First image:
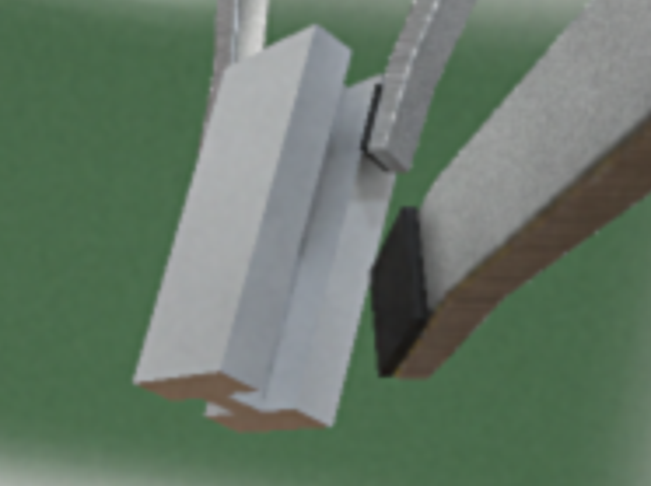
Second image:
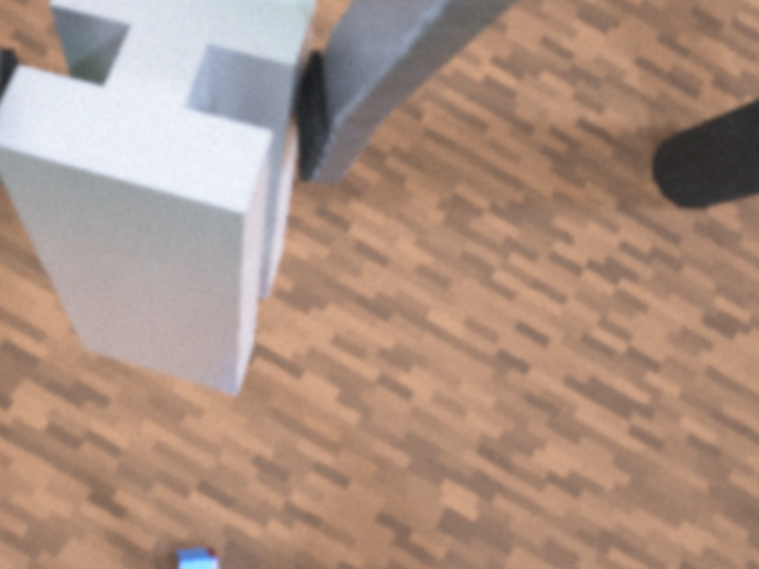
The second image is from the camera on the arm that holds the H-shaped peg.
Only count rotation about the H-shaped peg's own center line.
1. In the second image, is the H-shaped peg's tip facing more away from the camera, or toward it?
away
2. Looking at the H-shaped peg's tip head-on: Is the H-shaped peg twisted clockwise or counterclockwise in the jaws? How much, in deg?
counterclockwise, 19°
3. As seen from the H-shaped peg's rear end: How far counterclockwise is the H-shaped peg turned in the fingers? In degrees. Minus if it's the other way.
-19
